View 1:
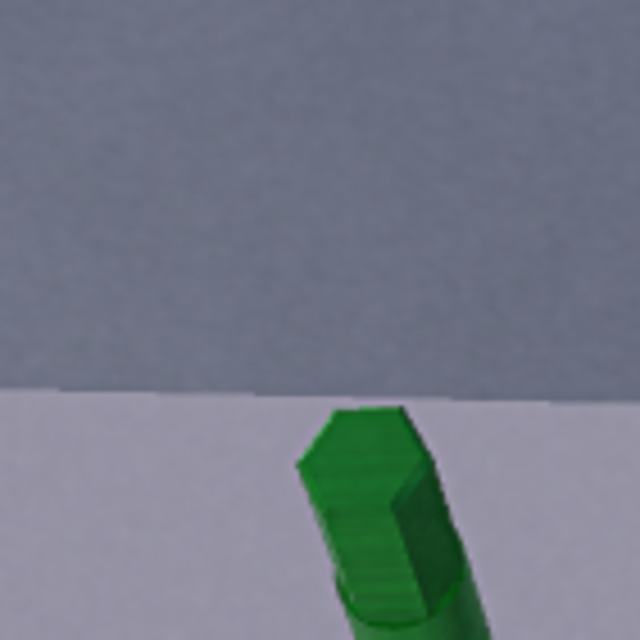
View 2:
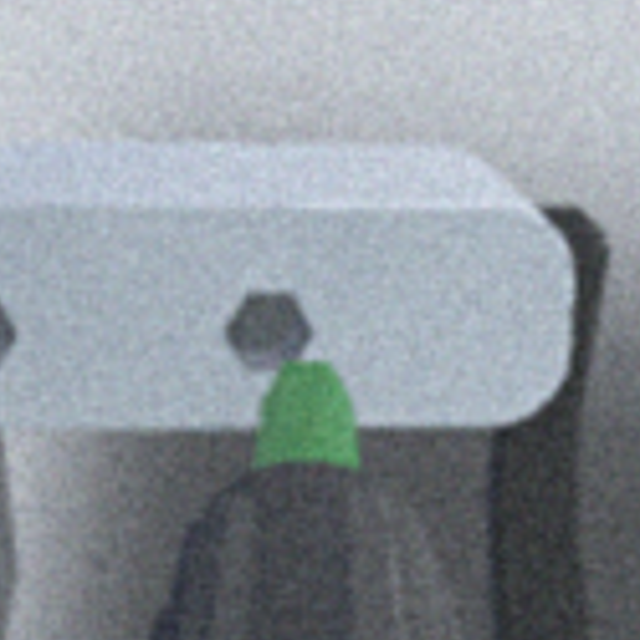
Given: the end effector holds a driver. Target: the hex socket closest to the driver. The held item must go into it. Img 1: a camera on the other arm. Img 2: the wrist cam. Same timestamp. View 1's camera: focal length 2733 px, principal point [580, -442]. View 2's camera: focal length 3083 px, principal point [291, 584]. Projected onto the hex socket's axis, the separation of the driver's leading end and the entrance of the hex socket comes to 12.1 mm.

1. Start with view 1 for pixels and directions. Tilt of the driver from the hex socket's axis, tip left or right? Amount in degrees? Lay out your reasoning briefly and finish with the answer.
Tip at [362, 457]
10 mm back along its center line: [399, 565]
If it were straight, that would be at [369, 576]
The difference has a component of 30.7 px right
At about 21.62 px/mm, that's 30.7 / 21.62 = 1.4 mm
Its rear end leans asin(1.4 / 10) = 8° that way, so its tip points left
=> left, 8°

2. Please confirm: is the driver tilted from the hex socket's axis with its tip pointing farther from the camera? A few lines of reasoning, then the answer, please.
Tip at [362, 457]
10 mm back along its center line: [399, 565]
If it were straight, that would be at [369, 576]
The difference has a component of 7.3 px farther from the camera
At about 19.72 px/mm, that's 7.3 / 19.72 = 0.4 mm
Its rear end leans asin(0.4 / 10) = 2° that way, so its tip points closer to the camera
=> no

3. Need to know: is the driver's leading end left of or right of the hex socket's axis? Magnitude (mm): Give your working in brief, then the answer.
Tip at [362, 457], hex socket at [383, 256]
Gap along the axis ≈ 12.1 mm
Pushed straight in, it lands at [353, 294]
Its miss has a component of 32.1 px left
Scale that way ≈ 24.19 px/mm
Offset = 32.1 / 24.19 = 1.3 mm
=> left, 1.3 mm

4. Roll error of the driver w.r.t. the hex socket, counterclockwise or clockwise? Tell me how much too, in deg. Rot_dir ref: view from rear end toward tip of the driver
counterclockwise, 1°

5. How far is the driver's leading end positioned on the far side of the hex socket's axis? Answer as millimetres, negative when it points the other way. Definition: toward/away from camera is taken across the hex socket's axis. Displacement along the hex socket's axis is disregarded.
-1.8
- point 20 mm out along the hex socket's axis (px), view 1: [395, 515]
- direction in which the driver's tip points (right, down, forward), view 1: [-0.12, -0.73, -0.67]
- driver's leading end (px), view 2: [306, 400]
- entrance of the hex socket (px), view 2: [268, 332]
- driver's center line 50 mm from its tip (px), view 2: [304, 584]
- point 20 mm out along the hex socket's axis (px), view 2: [306, 401]
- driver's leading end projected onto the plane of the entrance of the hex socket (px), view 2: [283, 358]
